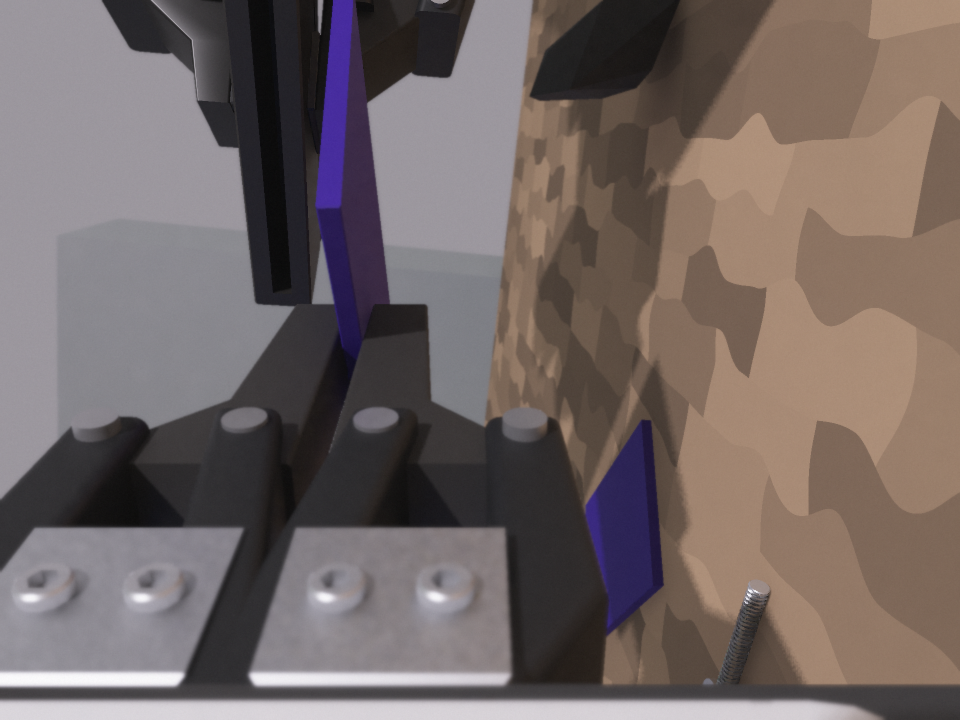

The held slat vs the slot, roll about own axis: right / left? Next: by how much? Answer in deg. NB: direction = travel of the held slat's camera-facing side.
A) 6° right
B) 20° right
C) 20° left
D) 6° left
D
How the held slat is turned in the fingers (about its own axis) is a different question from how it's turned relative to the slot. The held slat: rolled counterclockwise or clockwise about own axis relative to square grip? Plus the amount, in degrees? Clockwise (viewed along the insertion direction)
0°
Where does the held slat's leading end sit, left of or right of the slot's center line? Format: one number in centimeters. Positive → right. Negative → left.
1.63
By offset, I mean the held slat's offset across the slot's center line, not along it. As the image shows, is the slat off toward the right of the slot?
Yes
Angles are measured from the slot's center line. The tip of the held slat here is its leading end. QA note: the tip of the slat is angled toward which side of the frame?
Left
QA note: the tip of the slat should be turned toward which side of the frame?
Right
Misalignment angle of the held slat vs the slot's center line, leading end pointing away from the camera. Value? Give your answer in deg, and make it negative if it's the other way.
-4
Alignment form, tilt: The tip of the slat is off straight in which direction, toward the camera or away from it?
The tip is off straight by 4° toward the camera.
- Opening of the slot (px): (271, 151)
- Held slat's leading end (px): (366, 171)
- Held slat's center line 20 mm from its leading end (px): (364, 255)
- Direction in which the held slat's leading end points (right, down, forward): [-0.06, -0.79, 0.61]
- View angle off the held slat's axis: 40°
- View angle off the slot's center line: 36°
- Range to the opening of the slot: 16.0 cm
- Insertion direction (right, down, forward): [-0.03, -0.74, 0.67]
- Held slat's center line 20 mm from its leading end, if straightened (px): (359, 247)
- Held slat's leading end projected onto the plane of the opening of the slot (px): (368, 160)
